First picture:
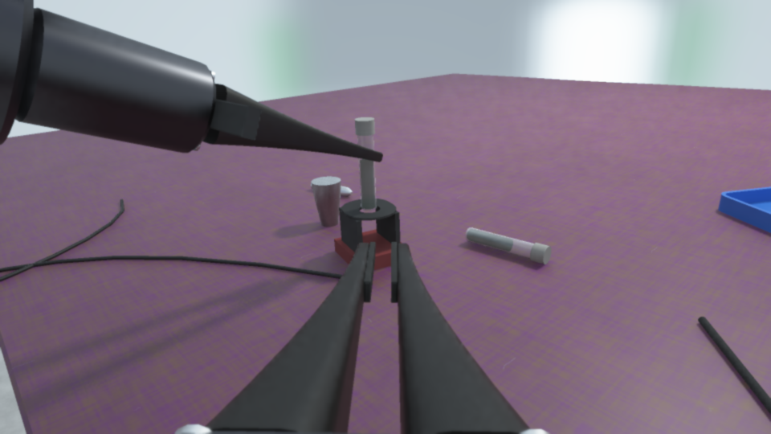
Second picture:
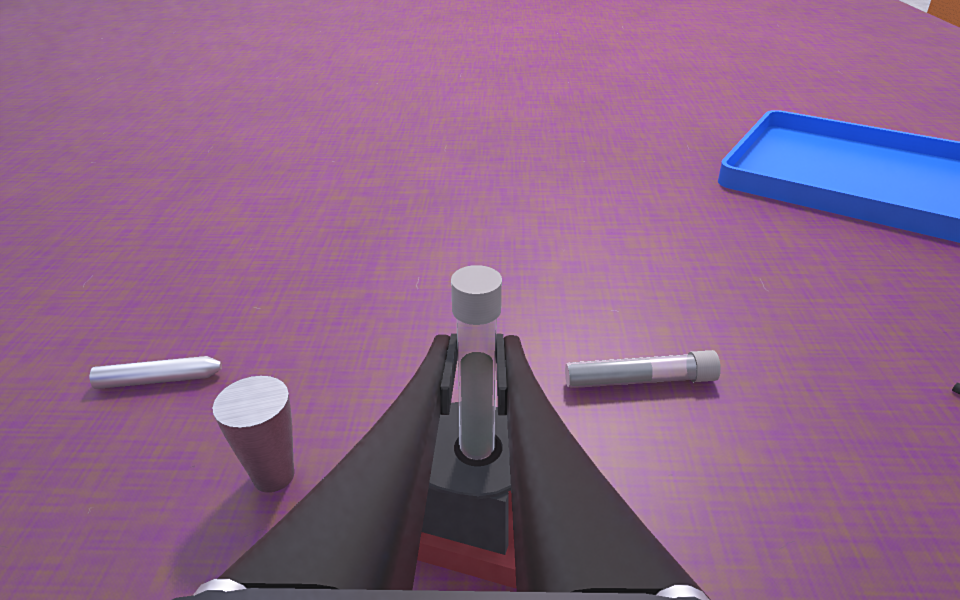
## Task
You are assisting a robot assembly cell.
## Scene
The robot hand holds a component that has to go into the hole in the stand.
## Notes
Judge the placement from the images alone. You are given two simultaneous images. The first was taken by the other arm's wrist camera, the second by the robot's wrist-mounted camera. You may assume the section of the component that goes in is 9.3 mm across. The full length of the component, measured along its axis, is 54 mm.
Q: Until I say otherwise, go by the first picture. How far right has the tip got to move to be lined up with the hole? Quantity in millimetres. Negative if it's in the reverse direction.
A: 0.4
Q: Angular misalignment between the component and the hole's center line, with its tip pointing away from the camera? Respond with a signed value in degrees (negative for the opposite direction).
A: 1
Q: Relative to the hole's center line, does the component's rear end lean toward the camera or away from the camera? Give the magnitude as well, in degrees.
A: Toward, 1°
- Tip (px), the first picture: [368, 208]
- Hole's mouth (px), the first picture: [369, 208]
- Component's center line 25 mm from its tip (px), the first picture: [367, 169]
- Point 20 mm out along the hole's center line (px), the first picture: [367, 177]
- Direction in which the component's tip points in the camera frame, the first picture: [0.03, 0.92, 0.38]
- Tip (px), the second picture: [477, 447]
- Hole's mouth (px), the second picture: [478, 447]
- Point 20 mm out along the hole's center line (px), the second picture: [476, 392]
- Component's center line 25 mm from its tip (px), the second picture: [476, 378]
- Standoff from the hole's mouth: 0.2 mm
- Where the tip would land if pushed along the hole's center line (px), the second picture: [477, 448]
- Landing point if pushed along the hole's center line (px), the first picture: [368, 208]
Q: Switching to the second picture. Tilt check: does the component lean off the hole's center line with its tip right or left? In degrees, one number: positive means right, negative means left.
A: -1
